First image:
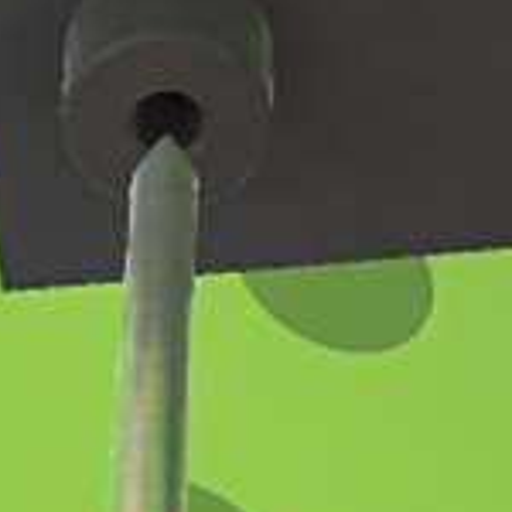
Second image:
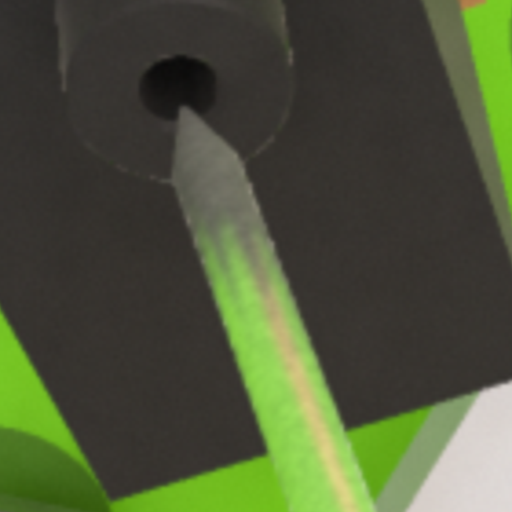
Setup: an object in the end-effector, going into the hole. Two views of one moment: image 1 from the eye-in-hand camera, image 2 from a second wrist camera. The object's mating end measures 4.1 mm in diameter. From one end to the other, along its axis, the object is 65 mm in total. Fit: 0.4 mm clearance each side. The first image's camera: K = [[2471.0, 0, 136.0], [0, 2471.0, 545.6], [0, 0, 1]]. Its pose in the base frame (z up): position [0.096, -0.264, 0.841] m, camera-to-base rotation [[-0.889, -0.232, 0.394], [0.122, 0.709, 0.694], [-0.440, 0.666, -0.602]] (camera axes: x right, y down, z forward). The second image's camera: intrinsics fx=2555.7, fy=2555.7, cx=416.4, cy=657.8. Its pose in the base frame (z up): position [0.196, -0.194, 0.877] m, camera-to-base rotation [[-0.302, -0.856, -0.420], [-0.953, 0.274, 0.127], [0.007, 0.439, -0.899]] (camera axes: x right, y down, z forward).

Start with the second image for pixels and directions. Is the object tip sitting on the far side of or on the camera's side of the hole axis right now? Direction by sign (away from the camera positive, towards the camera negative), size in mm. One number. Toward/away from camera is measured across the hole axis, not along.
0.0
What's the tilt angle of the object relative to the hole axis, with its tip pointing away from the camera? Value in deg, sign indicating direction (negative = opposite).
2
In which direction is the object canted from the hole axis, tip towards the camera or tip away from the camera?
Away
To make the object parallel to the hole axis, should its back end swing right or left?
Left
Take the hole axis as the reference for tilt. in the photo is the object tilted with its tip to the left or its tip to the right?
left
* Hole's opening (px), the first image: (167, 126)
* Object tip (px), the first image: (167, 139)
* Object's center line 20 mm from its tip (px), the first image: (158, 294)
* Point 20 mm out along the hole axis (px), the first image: (164, 319)
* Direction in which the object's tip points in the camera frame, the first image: [0.04, -0.59, 0.81]
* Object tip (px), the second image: (184, 110)
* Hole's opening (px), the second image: (180, 94)
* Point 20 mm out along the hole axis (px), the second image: (207, 318)
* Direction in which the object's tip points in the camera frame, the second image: [-0.27, -0.71, 0.64]
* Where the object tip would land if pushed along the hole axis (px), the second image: (182, 93)
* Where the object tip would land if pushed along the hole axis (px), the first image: (167, 124)
